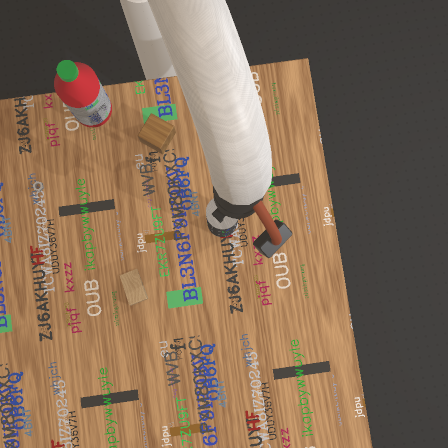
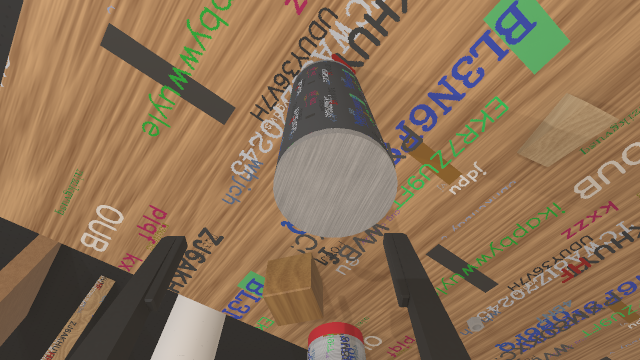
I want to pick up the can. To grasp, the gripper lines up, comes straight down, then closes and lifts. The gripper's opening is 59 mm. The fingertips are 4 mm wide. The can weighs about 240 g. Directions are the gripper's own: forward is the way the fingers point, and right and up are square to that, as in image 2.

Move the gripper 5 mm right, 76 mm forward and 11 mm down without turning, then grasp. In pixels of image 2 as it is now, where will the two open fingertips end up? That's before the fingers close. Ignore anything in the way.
[250, 156] and [365, 155]

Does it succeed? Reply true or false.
false

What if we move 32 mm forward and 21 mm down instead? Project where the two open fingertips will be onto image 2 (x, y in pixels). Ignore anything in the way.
[223, 226] and [364, 224]

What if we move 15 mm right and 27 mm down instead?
[248, 300] and [419, 297]
